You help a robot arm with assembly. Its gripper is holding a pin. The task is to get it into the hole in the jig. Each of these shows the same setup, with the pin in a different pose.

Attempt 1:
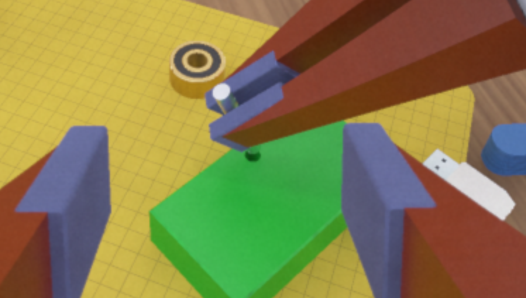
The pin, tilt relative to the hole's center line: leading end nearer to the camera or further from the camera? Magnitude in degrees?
further, 12°

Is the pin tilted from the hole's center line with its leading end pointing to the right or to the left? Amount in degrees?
right, 18°
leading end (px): (253, 146)
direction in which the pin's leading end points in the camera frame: [0.28, 0.56, 0.78]
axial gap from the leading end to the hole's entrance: 4.1 mm

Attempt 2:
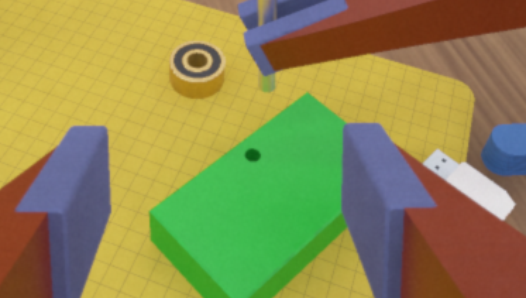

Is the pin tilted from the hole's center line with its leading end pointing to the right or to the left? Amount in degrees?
right, 5°
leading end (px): (266, 86)
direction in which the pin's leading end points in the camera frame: [0.03, 0.72, 0.70]
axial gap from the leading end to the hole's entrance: 43.3 mm

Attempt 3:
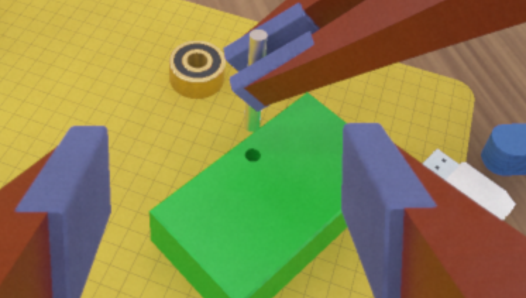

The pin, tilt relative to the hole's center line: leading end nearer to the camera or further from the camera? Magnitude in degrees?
nearer, 8°

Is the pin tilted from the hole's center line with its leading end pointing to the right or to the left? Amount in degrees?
right, 2°
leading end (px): (251, 126)
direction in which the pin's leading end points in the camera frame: [-0.03, 0.80, 0.60]
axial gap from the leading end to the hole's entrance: 14.5 mm

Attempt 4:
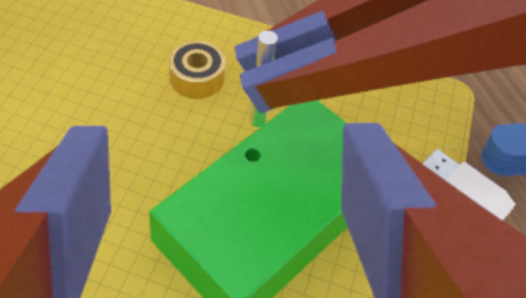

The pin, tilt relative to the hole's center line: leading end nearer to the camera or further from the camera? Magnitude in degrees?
0°

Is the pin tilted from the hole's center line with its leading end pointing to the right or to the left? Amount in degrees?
0°
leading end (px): (257, 120)
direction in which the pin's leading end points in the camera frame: [-0.05, 0.71, 0.70]
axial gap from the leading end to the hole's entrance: 22.4 mm

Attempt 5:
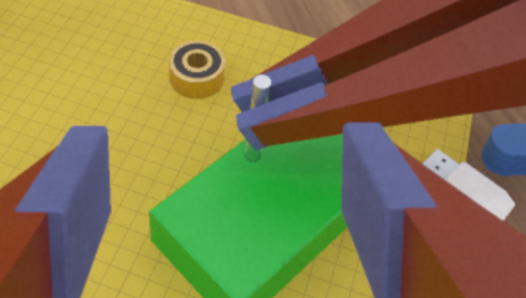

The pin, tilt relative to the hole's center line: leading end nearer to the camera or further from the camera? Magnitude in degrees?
0°

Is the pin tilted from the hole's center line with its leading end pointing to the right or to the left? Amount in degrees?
0°
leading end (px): (252, 154)
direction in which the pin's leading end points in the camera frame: [-0.05, 0.71, 0.70]
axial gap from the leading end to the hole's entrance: 0.2 mm
